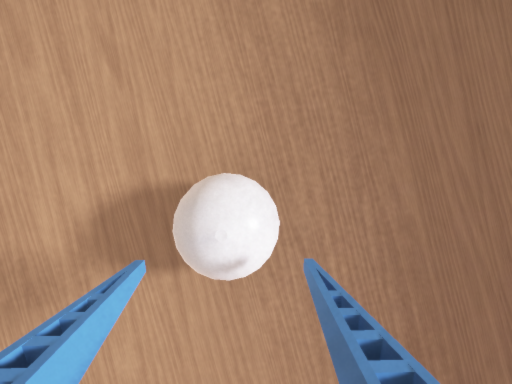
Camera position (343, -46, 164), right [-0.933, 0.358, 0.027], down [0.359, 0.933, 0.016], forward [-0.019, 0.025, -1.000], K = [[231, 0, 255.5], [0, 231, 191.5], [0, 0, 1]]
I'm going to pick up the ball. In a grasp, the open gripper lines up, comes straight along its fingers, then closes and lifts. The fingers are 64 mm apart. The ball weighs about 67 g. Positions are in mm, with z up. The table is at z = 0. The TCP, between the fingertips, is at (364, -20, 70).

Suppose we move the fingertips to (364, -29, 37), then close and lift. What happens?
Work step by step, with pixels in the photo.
Open fingertips: (167, 230) and (284, 229)
Their height above the table: 37 mm
Way in: clear.
The fingers overlap it by 22 mm from their tips.
Width at the pads: 57 mm
Once gripped, the pads press on it about 10° from head-on.
Weight: about 67 g
Center of mass: (227, 225)
The pads can hold that.
Answer: It's held firmly, and lifts cleanly.
